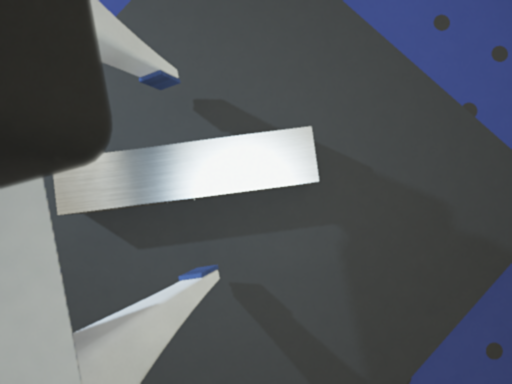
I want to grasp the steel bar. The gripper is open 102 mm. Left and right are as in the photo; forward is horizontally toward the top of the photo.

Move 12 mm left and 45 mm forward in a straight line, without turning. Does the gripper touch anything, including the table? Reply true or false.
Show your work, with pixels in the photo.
Path of the gripper's tip: (188, 175) to (167, 96)
Height above the table: 15 mm to 15 mm
After 39 mm, a finger hits the steel bar at (198, 196).
Answer: true
